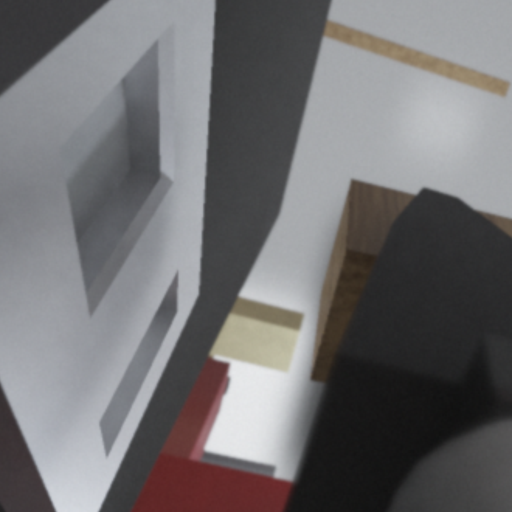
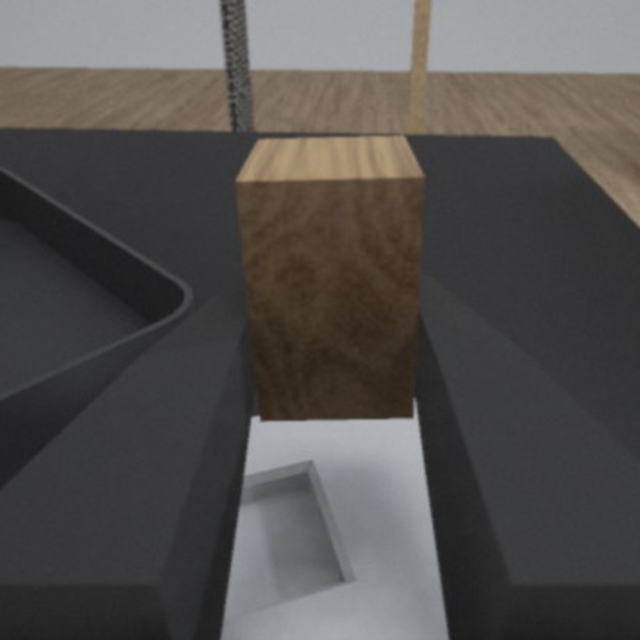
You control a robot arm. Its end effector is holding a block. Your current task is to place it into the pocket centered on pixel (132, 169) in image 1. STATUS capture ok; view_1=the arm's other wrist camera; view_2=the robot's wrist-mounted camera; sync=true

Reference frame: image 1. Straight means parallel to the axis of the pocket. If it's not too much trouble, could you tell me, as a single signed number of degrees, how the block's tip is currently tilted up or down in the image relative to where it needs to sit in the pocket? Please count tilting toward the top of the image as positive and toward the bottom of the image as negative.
-3°
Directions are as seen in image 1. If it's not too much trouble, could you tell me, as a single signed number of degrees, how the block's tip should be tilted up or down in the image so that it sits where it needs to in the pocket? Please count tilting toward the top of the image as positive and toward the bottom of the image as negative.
+3°
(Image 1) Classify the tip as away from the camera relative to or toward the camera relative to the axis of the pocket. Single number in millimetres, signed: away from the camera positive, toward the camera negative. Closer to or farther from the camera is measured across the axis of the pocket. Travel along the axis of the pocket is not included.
21.5
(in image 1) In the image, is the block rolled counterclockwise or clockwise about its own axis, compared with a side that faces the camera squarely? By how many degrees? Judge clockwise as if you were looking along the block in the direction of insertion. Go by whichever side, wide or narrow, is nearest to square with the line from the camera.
counterclockwise, 32°
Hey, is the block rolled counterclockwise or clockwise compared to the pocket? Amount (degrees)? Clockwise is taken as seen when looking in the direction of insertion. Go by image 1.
clockwise, 17°
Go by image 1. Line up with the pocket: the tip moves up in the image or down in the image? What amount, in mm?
up, 8.8 mm
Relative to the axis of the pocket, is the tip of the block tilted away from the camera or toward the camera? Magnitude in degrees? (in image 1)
toward, 3°
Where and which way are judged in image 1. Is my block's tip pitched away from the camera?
No.
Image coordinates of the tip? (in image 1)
(331,274)
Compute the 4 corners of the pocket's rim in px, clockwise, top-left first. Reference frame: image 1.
(170,35), (170,180), (94,302), (70,151)
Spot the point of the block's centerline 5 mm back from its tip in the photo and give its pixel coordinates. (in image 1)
(354,279)
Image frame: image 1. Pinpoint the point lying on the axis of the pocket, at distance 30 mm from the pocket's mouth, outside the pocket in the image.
(308,219)
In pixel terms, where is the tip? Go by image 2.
(336,375)
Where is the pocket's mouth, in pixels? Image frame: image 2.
(260,533)
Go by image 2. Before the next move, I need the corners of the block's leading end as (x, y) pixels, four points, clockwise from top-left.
(274,339), (398,336), (413,419), (259,422)
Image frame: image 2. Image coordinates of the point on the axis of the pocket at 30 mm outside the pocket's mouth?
(251,442)
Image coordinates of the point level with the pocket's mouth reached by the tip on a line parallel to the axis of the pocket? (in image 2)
(336,485)
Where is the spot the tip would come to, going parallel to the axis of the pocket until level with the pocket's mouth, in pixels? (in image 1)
(154,225)
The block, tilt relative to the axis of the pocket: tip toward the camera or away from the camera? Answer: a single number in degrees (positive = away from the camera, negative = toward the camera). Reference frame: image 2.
-4
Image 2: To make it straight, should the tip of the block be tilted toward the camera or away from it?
The tip should be tilted 4° away from the camera.
